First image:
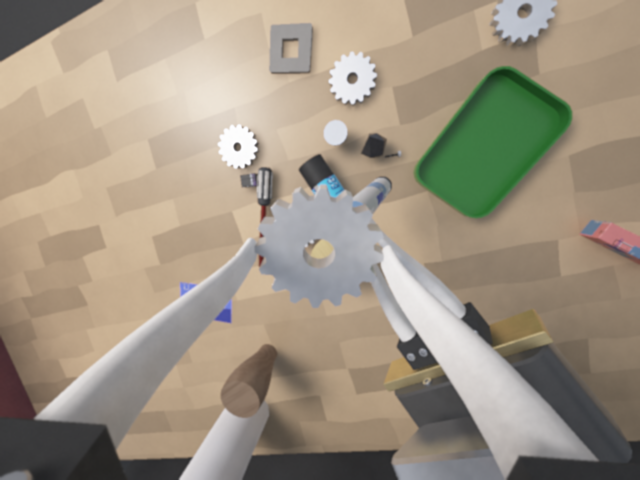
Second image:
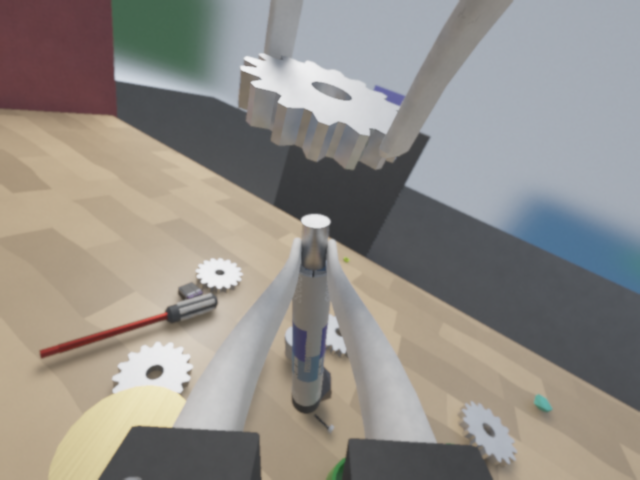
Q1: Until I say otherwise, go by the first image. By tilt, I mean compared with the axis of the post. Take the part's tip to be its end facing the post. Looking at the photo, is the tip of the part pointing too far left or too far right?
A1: It's pointing too far left.
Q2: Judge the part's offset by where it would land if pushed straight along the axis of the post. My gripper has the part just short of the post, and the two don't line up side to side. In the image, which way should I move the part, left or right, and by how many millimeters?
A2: Right, 1.3 mm
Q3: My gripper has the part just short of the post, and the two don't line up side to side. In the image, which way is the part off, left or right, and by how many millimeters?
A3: Left, 1.3 mm
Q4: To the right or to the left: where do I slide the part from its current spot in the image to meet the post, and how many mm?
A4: To the right, 1.3 mm
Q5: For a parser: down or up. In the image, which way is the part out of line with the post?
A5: up
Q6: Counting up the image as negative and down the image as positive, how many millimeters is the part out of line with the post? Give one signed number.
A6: -1.6 mm
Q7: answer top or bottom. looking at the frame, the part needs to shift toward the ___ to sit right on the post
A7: bottom
